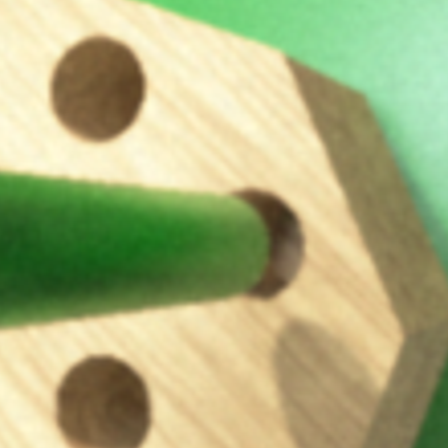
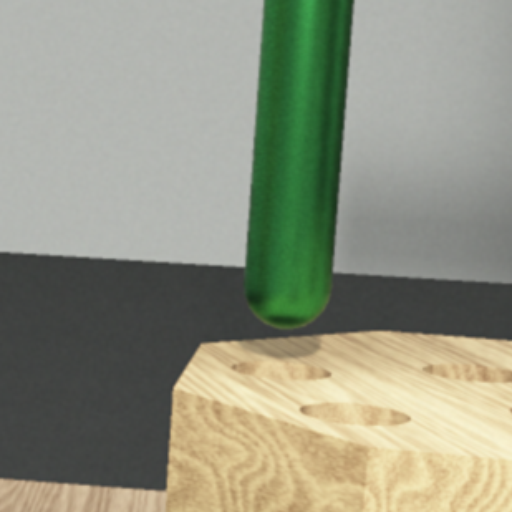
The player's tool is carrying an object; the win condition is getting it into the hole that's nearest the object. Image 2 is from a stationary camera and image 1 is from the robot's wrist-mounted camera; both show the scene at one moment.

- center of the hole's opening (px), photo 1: [250, 245]
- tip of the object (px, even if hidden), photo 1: [233, 247]
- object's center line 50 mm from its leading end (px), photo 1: [110, 248]
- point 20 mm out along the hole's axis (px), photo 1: [211, 245]
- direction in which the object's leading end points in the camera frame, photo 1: [0.35, 0.02, 0.94]
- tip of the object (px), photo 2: [284, 327]
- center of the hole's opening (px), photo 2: [281, 370]
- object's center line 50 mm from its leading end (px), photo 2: [301, 99]
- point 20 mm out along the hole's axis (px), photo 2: [288, 281]
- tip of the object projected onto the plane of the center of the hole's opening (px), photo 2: [281, 370]
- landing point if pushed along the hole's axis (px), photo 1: [251, 246]

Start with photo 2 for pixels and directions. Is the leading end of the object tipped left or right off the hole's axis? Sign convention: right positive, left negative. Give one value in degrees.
0

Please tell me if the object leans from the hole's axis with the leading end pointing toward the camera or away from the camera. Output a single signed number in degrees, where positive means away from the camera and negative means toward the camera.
0

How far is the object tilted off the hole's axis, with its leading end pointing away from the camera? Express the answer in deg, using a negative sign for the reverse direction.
0
